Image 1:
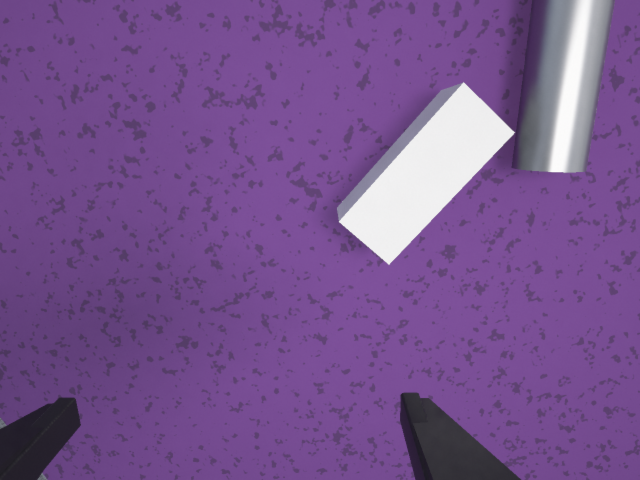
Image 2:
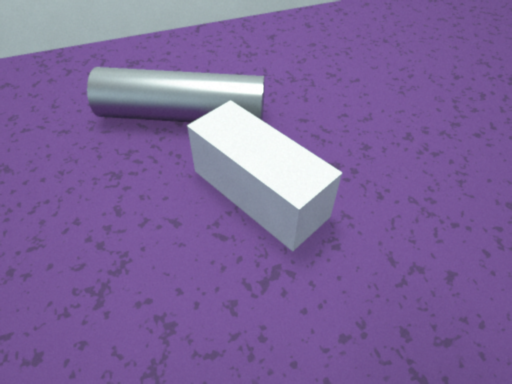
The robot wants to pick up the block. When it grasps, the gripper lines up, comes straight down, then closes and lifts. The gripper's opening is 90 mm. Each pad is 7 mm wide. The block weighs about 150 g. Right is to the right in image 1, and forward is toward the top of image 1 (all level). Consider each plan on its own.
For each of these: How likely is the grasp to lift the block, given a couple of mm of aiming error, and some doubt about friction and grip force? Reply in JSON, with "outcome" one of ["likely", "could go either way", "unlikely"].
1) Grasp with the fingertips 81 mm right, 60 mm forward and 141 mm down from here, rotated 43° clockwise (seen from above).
{"outcome": "likely"}
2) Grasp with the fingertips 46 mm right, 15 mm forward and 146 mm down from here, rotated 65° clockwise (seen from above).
{"outcome": "unlikely"}
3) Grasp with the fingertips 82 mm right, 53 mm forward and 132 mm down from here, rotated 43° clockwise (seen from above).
{"outcome": "likely"}
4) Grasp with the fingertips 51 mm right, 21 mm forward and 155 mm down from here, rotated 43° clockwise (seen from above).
{"outcome": "likely"}
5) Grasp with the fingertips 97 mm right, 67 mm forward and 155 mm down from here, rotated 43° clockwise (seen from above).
{"outcome": "likely"}
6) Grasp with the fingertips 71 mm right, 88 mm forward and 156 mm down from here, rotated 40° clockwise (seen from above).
{"outcome": "unlikely"}
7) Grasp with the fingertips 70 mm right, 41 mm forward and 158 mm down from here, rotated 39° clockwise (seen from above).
{"outcome": "likely"}
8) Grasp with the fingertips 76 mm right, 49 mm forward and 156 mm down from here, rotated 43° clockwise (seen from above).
{"outcome": "likely"}
